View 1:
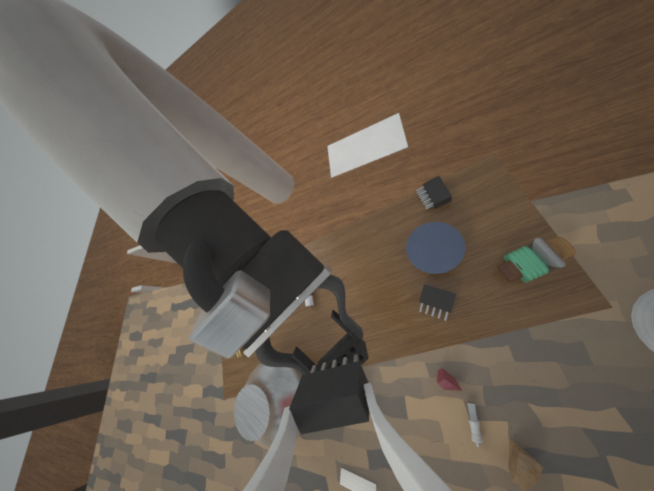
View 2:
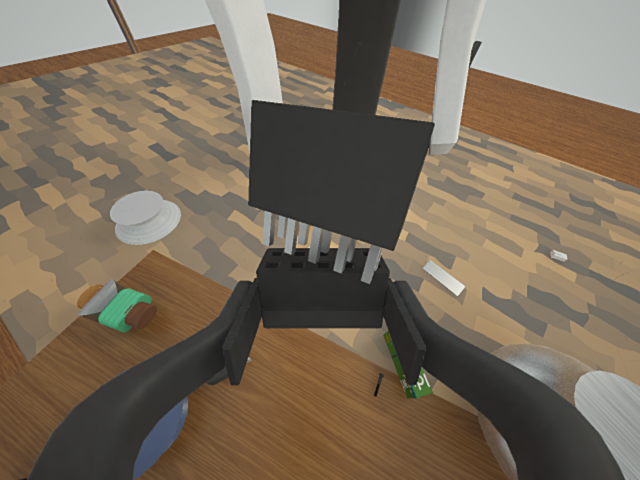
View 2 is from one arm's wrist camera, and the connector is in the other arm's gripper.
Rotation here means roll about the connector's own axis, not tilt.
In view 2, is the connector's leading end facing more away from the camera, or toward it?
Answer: Away

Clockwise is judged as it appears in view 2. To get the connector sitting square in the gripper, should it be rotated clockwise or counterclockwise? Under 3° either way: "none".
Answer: Clockwise
